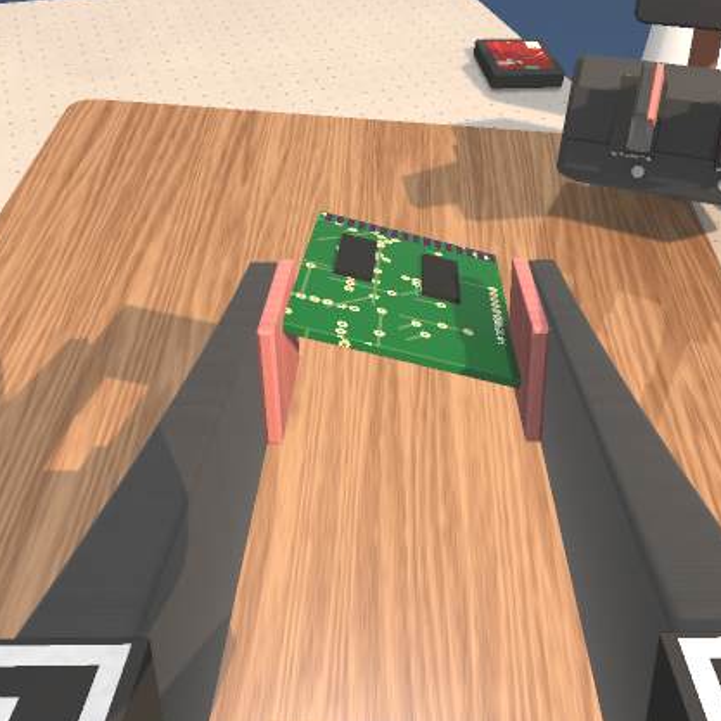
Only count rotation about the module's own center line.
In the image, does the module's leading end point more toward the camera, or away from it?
Away
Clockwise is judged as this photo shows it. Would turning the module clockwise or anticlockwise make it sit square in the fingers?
Anticlockwise
